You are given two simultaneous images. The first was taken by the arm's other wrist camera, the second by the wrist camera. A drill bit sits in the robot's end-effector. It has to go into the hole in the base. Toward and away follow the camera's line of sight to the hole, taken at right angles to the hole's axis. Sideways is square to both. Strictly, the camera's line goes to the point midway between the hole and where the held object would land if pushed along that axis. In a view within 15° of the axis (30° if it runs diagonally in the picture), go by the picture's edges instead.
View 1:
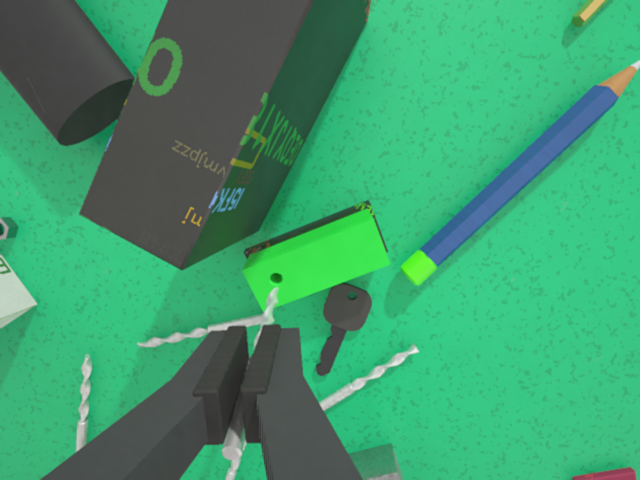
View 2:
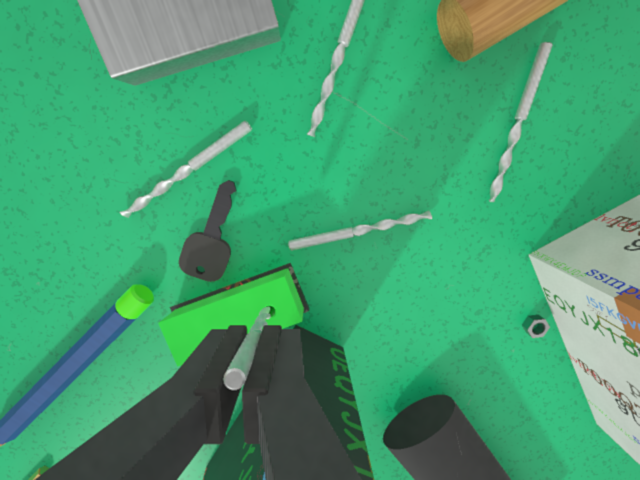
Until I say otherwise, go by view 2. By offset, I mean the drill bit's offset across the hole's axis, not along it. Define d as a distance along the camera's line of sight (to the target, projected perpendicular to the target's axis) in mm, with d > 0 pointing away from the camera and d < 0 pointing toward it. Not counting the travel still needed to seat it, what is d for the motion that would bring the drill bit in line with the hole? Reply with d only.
1.8

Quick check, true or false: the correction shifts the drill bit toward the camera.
False

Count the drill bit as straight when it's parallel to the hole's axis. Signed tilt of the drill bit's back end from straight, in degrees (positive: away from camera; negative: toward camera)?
-7°

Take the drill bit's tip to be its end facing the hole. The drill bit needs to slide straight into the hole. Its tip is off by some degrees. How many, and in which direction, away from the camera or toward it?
7 degrees, away from the camera.
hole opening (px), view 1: (276, 279)
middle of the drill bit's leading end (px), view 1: (275, 291)
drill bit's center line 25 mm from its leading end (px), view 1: (263, 335)
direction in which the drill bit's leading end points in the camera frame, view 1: [0.03, -0.42, 0.91]
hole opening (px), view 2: (269, 311)
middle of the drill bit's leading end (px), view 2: (266, 311)
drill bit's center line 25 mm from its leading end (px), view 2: (258, 329)
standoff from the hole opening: 6.4 mm
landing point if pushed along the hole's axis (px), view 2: (268, 306)
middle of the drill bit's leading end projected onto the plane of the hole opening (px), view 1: (277, 283)
